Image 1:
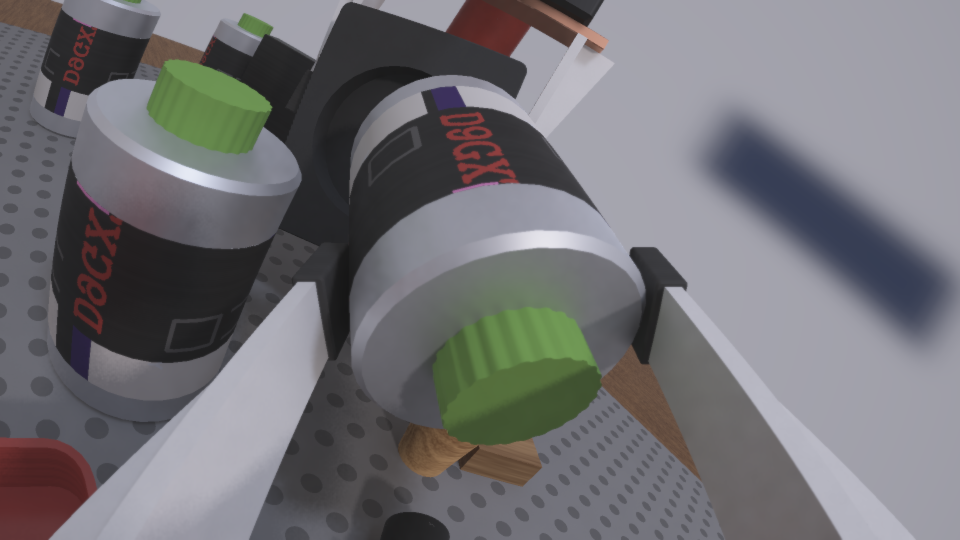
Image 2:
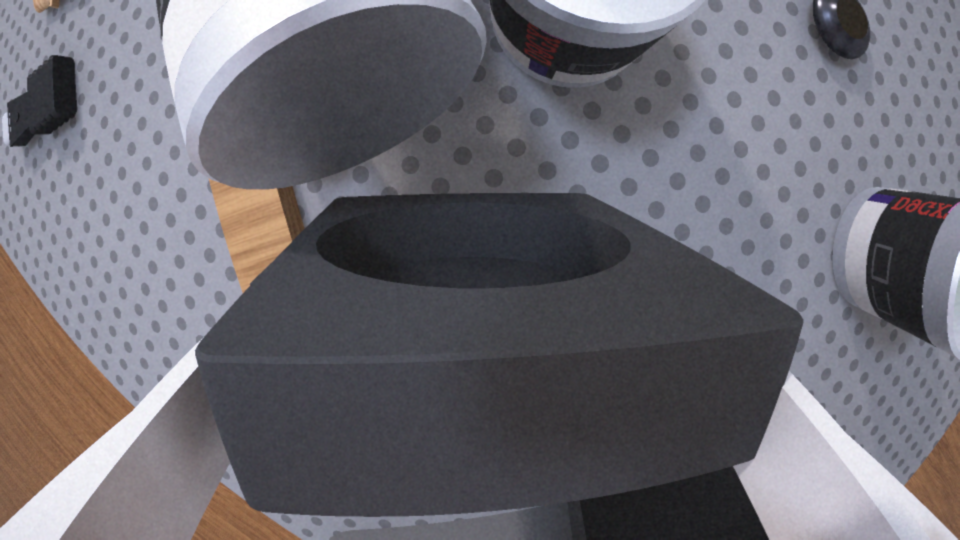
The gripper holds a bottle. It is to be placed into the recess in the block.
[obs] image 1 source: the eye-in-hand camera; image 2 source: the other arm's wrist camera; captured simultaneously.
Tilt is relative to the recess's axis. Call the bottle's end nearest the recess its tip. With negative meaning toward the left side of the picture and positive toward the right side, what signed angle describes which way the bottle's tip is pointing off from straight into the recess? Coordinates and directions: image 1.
-13°
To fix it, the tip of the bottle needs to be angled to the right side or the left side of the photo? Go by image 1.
It needs to be angled to the right side.
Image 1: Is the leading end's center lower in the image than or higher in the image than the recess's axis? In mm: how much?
8 mm lower
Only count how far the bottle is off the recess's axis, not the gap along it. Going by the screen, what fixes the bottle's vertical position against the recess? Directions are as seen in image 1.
Bring it higher
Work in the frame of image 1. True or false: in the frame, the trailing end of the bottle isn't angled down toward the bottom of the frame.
False
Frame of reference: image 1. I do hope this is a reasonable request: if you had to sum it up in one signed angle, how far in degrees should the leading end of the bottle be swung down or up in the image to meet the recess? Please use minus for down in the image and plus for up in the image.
-31°
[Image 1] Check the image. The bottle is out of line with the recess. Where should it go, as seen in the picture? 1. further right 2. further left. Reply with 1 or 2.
2
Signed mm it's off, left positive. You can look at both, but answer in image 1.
-25 mm
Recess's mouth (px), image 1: (389, 146)
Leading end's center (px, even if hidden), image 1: (444, 162)
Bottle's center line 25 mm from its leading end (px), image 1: (457, 202)
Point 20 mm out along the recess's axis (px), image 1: (378, 142)
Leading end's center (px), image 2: (346, 112)
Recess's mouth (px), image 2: (473, 231)
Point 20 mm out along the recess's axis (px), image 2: (474, 139)
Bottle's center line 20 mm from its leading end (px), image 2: (315, 42)
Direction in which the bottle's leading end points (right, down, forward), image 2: [0.44, 0.90, -0.05]
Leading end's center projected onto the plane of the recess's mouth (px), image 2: (352, 237)
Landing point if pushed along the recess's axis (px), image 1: (450, 164)
